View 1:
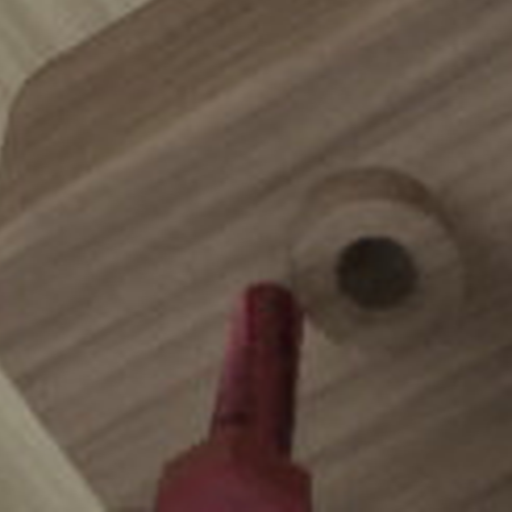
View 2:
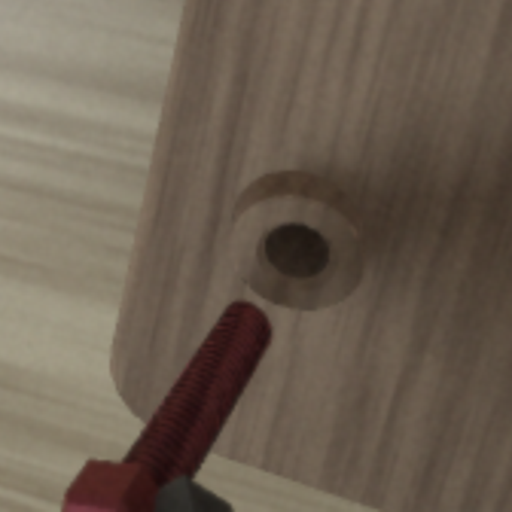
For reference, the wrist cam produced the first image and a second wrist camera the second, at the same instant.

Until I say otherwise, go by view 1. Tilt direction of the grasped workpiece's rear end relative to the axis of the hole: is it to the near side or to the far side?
Near side
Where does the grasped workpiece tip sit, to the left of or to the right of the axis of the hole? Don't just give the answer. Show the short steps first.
Leading end at (269, 316), hole at (378, 281)
Gap along the axis ≈ 2.1 mm
Pushed straight in, it lands at (268, 298)
Its miss has a component of 111.5 px left
Scale that way ≈ 11.72 px/mm
Offset = 111.5 / 11.72 = 9.5 mm
Answer: Left
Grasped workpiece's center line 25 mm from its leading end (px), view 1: (245, 470)
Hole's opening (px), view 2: (296, 256)
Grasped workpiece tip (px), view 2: (248, 324)
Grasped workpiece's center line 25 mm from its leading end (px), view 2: (155, 474)
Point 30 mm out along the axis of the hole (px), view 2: (299, 500)
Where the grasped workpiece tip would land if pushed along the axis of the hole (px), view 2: (249, 311)
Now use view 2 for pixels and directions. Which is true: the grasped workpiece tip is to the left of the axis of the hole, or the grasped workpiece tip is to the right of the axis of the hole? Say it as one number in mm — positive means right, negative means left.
-5.1
